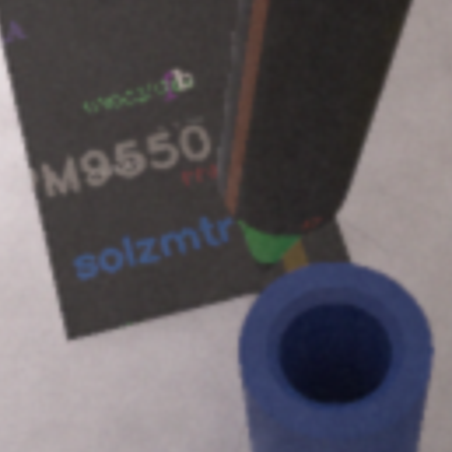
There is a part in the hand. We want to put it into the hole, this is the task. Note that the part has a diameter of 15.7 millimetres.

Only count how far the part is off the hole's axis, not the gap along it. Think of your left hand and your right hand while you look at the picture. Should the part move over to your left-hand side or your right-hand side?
It should move over to the right-hand side.
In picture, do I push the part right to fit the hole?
Yes
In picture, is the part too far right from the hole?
No
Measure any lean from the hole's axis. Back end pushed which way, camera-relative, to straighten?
Away from the camera.
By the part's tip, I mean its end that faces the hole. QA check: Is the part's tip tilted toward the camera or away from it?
The tip is tilted 6° away from the camera.
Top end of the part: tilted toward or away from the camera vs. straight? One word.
toward
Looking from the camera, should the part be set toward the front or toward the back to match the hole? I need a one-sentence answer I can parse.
It should be set toward the front.
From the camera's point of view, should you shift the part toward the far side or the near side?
The near side
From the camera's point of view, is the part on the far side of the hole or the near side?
The far side
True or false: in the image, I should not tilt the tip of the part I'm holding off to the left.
True
